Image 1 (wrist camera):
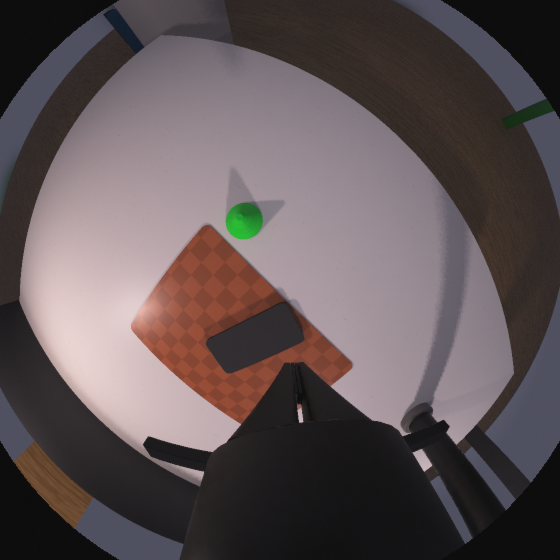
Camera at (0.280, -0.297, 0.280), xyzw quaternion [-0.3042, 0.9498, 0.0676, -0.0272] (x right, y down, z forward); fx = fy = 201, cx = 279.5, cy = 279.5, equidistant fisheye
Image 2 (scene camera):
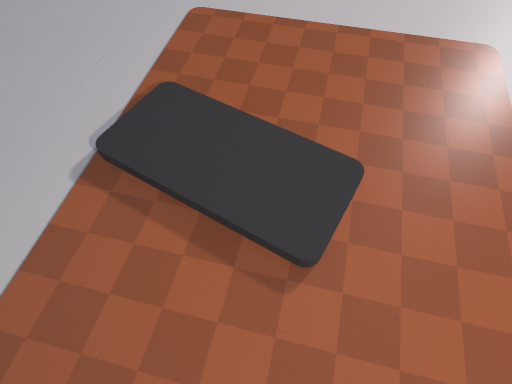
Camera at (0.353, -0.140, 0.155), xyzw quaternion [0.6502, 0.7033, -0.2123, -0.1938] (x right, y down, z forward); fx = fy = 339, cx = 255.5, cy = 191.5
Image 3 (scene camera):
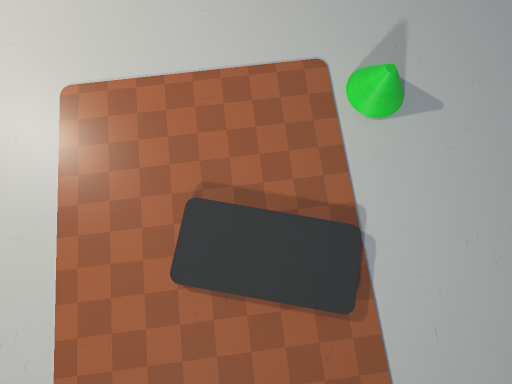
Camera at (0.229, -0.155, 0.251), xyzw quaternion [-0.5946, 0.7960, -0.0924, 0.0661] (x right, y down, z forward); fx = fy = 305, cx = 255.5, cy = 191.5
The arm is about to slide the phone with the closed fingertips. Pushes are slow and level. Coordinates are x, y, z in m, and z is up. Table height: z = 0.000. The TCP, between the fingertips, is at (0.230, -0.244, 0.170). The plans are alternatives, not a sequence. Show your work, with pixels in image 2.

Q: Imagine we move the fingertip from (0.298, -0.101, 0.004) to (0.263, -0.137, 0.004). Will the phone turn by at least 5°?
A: Center of mass: (226, 159)
Path: (352, 279) to (276, 209)
Looking along the push, its line passes 0.001 m left of the center of mass.
That leaves almost no lever to turn it.
Answer: No.

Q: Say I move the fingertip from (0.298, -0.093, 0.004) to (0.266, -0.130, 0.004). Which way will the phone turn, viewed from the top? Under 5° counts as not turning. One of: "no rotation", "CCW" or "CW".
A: Center of mass: (226, 159)
Path: (368, 281) to (289, 215)
Looking along the push, its line passes 0.001 m left of the center of mass.
That leaves almost no lever to turn it.
Answer: no rotation
